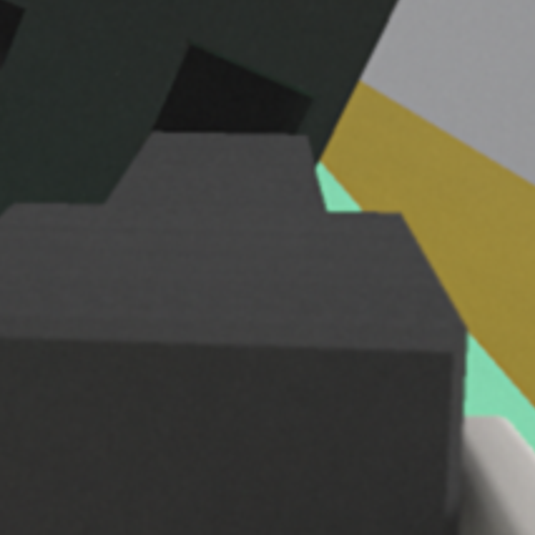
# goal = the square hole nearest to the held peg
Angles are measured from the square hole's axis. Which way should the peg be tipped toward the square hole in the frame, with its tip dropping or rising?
rising

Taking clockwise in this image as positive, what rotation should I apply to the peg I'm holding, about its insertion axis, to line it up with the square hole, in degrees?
+23°

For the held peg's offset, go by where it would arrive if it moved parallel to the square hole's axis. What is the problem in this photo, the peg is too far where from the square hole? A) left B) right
B

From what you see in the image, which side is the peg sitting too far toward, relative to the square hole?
The right
